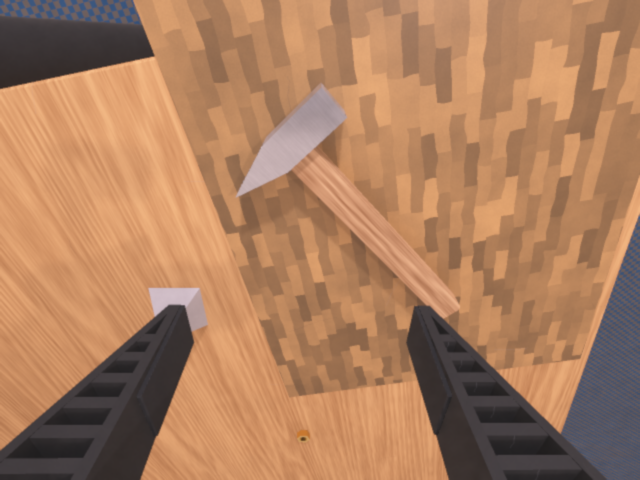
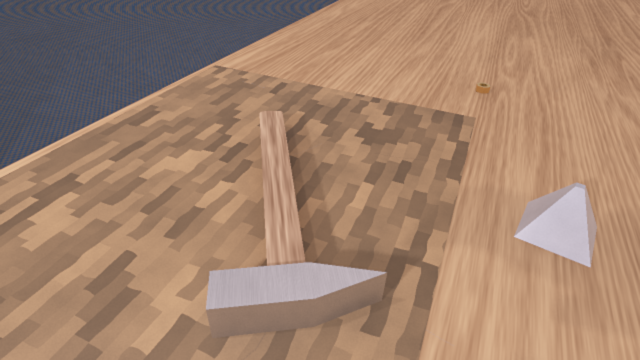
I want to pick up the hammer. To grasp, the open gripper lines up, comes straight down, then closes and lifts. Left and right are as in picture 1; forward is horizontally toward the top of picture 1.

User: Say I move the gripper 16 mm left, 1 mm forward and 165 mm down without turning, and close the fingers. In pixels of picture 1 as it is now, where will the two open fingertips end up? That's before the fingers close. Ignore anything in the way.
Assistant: (238, 158) and (333, 159)

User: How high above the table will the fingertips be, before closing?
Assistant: 22 mm

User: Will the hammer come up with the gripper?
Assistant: Yes.

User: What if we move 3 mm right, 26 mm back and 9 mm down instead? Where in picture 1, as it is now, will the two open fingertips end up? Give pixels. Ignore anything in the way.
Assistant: (220, 355) and (403, 355)

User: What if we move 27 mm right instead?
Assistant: (275, 322) and (493, 323)
